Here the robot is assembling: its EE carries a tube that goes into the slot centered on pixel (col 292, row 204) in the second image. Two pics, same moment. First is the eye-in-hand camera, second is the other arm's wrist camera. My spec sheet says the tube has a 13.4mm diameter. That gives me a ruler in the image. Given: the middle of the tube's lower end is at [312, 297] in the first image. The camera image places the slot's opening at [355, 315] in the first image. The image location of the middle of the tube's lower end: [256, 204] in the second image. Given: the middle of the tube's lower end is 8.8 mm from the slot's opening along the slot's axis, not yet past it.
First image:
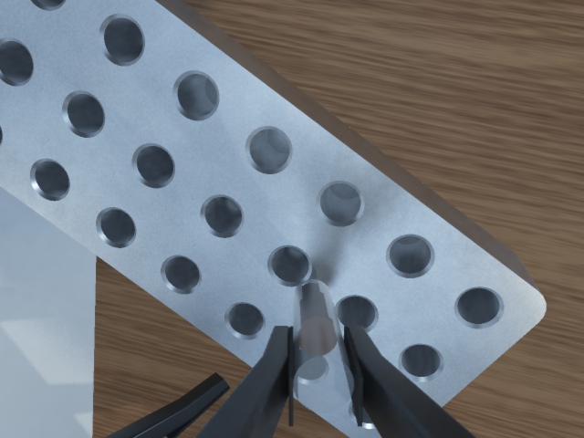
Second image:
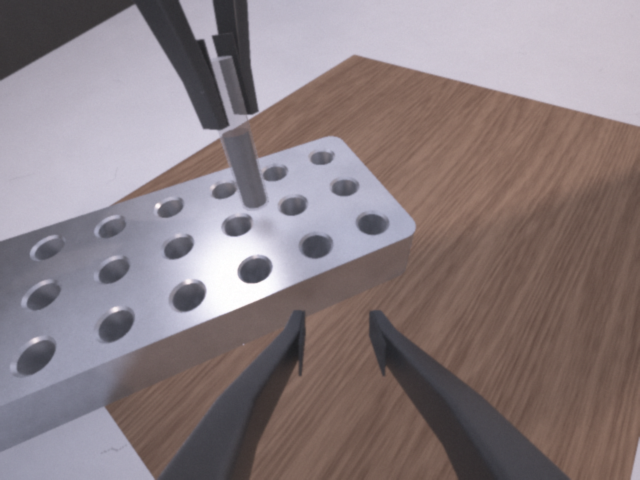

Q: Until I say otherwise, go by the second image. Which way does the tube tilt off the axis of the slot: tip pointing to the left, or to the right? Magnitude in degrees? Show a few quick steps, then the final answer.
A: Tip at [256, 204]
50 mm back along its center line: [224, 96]
If it were straight, that would be at [226, 108]
The difference has a component of 0.8 px to the left
At about 2.63 px/mm, that's 0.8 / 2.63 = 0.3 mm
Its back end leans asin(0.3 / 50) = 0° that way
So: 0 degrees

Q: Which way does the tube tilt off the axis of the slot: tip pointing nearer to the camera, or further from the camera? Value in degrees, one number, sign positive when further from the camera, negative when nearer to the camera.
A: -15

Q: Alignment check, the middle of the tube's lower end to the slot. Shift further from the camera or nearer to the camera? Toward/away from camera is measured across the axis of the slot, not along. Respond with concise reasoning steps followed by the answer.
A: The second image: tip at [256, 204], slot at [292, 204]
The first image: tip at [312, 297], slot at [355, 315]
Let g be the gap along the axis, d the offset away from the second image's camera, and s the offset to the right in the second image
s ≈ -18.0 mm
In the second image it looks 3.2 mm out along the axis: 0.72 g + 0.69 d + 0.05 s = 3.2
In the first image it looks -3.9 mm out along the axis: 0.5 g - 0.65 d + 0.58 s = -3.9
Solving: g = 8.8 mm, d = -3.3 mm
So: Further

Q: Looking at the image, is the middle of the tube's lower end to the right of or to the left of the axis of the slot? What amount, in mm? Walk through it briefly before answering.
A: Tip at [256, 204], slot at [292, 204]
Gap along the axis ≈ 8.8 mm
Pushed straight in, it lands at [259, 216]
Its miss has a component of 34.9 px to the left
Scale that way ≈ 1.95 px/mm
Offset = 34.9 / 1.95 = 17.9 mm
So: Left, 17.9 mm
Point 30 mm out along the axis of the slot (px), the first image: [350, 363]
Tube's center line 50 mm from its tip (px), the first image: [320, 358]
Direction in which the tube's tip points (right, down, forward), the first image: [0.00, -0.15, 0.99]
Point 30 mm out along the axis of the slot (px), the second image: [284, 157]
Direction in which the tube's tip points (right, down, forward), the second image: [0.14, 0.80, 0.59]
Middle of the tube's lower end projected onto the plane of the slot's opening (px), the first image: [315, 285]

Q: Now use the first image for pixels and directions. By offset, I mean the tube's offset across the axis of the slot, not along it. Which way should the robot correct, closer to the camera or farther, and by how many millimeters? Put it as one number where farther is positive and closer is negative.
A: +8.1 mm

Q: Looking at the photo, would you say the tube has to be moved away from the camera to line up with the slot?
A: Yes
